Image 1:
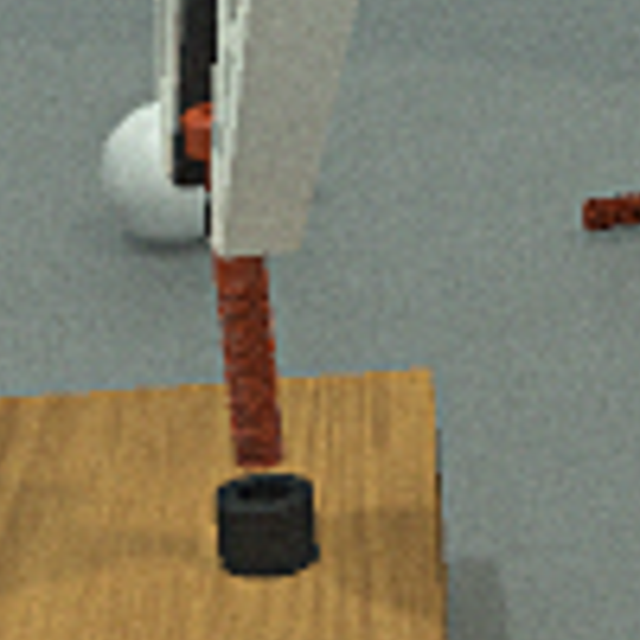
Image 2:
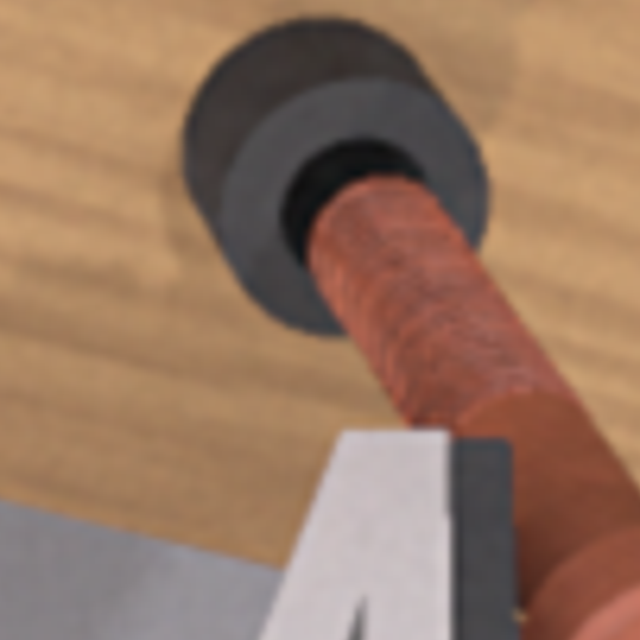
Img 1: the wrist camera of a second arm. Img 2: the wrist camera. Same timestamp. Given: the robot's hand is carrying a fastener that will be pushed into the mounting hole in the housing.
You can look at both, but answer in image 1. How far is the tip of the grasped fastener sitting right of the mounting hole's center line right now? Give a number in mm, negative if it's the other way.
0
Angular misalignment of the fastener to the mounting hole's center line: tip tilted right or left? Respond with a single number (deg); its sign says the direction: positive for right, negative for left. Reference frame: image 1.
0
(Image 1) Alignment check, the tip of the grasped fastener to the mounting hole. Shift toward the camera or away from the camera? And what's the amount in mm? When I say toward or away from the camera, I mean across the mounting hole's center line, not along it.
0 mm
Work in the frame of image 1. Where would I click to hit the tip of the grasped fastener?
[260, 460]
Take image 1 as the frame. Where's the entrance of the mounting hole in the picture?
[262, 492]
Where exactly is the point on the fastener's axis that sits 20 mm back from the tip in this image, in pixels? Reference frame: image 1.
[243, 294]
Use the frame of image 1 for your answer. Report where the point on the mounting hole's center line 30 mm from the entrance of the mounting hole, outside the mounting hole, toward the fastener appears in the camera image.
[238, 242]
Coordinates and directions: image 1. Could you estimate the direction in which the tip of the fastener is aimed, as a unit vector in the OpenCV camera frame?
[0.08, 0.91, 0.40]
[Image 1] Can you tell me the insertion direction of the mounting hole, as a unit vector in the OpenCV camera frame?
[0.08, 0.91, 0.40]
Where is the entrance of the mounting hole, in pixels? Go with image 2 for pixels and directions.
[356, 211]
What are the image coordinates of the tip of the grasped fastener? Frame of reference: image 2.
[380, 245]
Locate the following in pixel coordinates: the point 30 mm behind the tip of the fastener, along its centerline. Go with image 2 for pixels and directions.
[590, 563]
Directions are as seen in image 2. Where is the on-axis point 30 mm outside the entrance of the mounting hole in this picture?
[558, 515]
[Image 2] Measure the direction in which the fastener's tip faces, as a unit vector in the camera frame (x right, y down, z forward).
[-0.25, -0.36, 0.90]
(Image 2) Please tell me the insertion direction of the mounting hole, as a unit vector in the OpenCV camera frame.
[-0.25, -0.36, 0.90]
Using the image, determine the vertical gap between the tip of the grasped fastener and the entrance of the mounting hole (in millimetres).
4 mm
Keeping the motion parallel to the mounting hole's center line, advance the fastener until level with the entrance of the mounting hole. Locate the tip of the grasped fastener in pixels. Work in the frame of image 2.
[357, 211]
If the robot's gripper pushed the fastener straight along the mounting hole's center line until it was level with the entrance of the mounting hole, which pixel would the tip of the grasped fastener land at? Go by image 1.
[263, 491]
